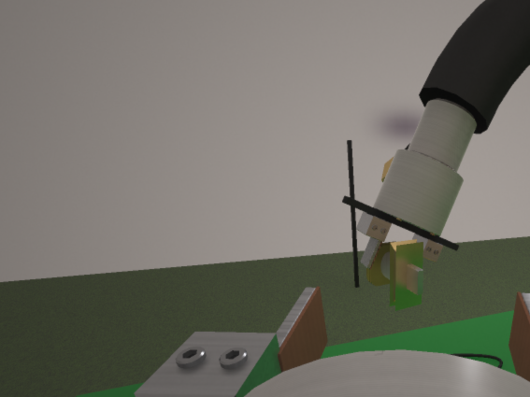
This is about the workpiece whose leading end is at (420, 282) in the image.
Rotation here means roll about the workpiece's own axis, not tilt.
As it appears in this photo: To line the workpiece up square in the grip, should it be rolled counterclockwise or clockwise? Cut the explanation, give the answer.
Clockwise
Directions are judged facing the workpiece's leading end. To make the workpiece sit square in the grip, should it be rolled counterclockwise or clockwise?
Clockwise
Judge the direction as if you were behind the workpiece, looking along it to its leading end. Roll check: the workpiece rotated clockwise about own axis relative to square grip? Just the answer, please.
Yes
